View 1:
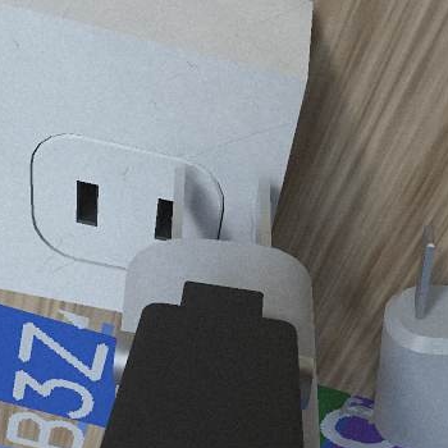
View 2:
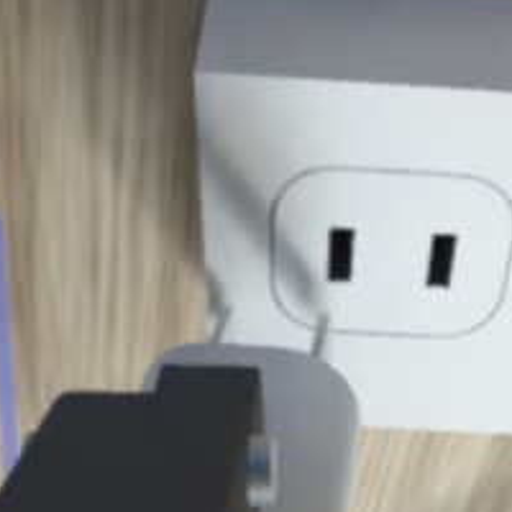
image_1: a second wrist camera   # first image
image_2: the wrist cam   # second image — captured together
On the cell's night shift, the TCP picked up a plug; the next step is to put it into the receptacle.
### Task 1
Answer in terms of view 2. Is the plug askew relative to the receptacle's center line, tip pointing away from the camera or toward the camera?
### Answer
Away
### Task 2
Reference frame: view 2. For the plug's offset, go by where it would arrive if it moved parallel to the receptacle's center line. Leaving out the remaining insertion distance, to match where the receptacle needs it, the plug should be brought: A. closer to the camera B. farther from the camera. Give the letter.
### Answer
A
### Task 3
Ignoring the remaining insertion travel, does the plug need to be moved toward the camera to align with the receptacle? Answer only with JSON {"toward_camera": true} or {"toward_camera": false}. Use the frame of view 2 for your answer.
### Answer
{"toward_camera": true}
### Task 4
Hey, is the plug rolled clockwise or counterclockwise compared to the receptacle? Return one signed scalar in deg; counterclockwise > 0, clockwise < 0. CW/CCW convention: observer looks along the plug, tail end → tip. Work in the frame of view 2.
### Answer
3
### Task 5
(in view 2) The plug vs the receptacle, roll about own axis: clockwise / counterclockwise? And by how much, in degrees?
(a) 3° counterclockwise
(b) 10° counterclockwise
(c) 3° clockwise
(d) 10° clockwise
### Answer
a
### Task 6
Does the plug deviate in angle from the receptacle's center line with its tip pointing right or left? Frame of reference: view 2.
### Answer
Right
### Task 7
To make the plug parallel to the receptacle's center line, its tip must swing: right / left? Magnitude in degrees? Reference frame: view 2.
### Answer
Left, 6°
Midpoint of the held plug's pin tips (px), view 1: x=221, y=186
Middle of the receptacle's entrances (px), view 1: x=127, y=212
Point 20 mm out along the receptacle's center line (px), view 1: x=104, y=295
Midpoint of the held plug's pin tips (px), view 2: x=277, y=329
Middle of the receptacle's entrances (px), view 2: x=391, y=258
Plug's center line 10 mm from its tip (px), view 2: x=265, y=370
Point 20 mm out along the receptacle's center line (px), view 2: x=394, y=363
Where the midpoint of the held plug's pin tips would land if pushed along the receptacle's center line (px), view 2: x=278, y=319
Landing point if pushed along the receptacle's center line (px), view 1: x=222, y=177
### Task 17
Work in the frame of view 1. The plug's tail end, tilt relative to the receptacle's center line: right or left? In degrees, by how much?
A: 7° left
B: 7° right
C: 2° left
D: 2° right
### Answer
B
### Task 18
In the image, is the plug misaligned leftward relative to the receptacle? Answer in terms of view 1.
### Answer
No
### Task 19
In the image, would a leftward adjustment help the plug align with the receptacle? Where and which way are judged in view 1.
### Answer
Yes
